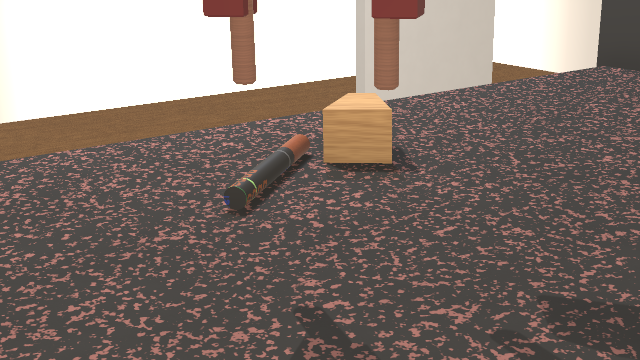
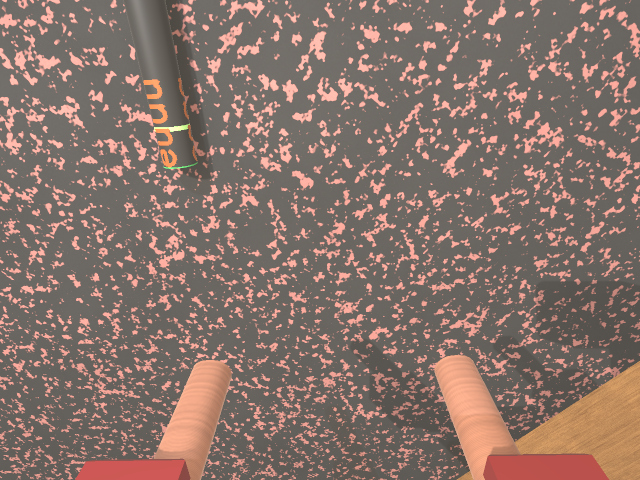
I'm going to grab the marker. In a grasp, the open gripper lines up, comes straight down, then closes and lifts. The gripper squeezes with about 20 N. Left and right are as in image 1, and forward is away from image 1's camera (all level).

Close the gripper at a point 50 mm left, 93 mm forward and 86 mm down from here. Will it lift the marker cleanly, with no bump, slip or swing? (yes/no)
yes
